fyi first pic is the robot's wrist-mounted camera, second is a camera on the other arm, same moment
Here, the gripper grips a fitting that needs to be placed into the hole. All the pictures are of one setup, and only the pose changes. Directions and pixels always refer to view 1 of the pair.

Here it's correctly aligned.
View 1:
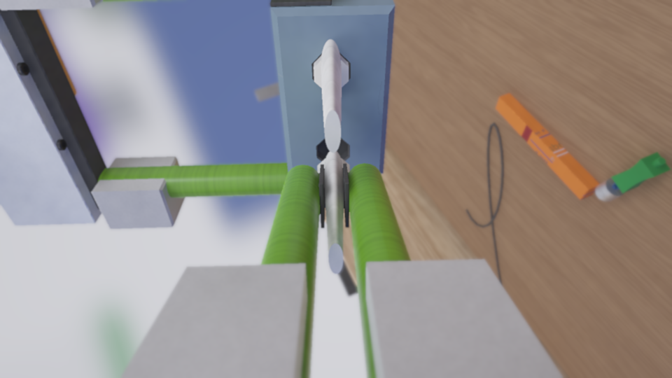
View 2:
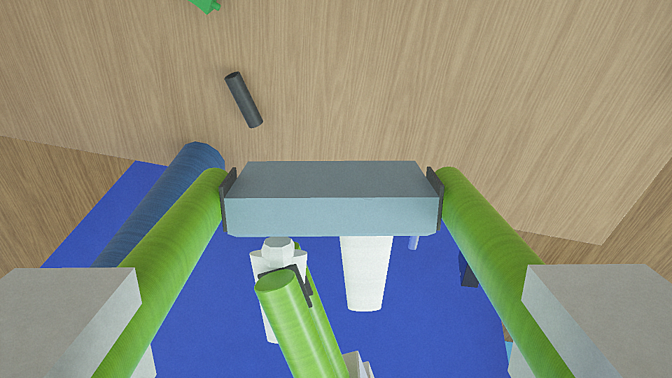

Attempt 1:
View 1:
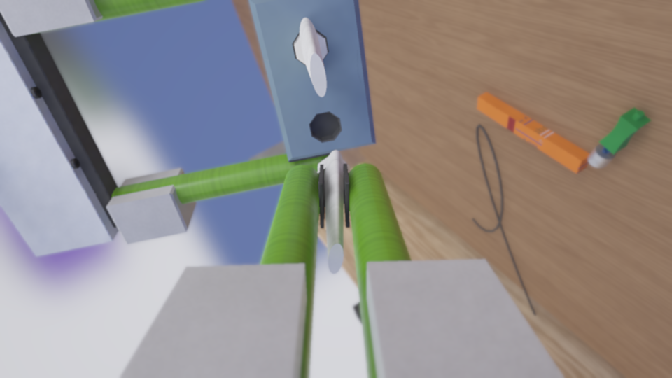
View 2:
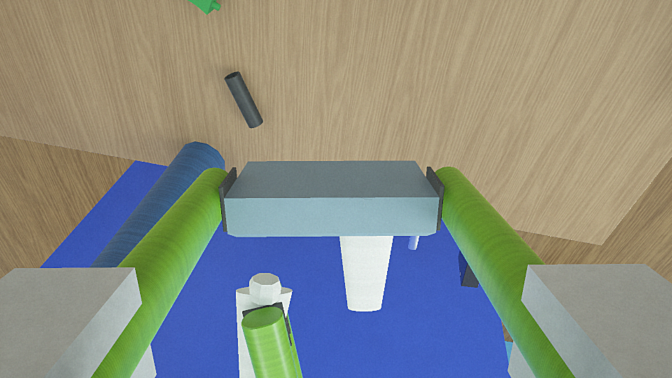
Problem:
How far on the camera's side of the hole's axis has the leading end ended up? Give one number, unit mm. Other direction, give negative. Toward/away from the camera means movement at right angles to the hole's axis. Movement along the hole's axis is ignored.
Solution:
-6.0
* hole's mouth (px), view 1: (325, 127)
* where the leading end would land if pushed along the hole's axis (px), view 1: (327, 139)

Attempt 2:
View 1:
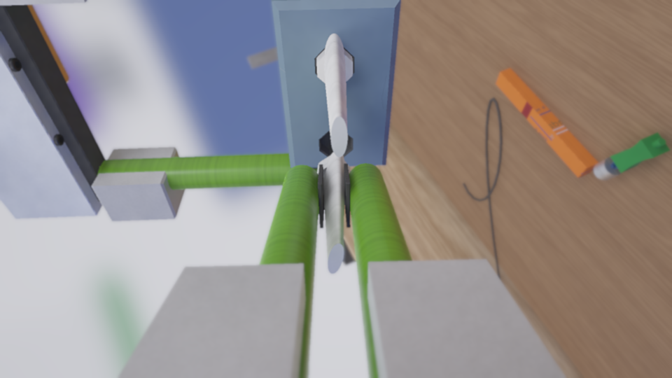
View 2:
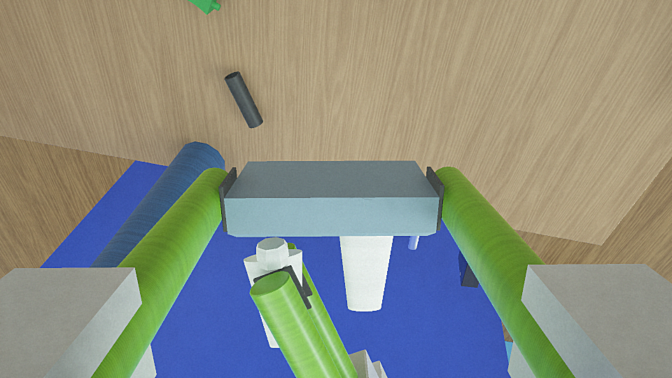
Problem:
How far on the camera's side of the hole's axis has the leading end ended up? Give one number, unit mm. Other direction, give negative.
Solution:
-2.5
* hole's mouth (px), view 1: (336, 144)
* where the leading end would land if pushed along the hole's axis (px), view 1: (332, 149)
